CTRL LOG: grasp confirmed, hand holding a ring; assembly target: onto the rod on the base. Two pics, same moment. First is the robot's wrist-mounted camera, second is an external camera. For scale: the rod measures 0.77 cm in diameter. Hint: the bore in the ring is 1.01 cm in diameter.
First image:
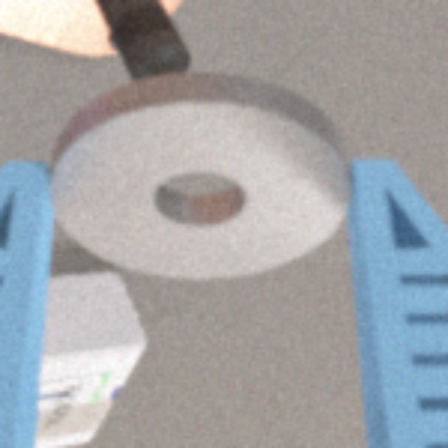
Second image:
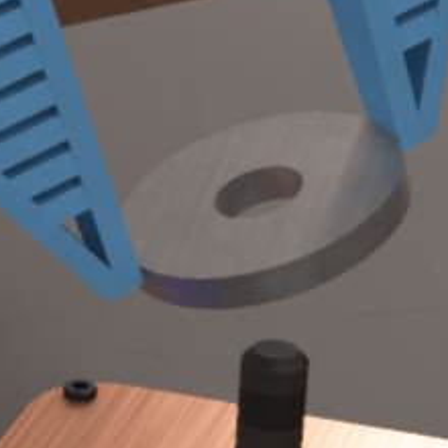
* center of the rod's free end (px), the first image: (165, 75)
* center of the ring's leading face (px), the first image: (199, 168)
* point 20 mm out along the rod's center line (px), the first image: (230, 203)
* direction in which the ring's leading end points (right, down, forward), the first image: [0.01, -0.79, 0.62]
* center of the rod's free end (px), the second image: (275, 349)
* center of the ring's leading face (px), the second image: (269, 224)
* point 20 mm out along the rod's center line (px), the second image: (288, 182)
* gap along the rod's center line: 14.9 mm
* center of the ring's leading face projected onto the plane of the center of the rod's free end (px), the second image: (259, 347)
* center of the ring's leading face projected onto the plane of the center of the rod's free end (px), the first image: (152, 74)
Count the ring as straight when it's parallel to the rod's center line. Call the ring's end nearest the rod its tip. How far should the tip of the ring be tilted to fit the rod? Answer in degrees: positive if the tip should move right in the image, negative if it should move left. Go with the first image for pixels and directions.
-21°
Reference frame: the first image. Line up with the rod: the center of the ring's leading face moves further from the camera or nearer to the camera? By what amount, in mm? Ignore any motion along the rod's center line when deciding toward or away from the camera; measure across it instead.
further, 1.2 mm
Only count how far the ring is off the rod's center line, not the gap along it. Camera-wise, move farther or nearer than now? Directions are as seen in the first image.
Farther
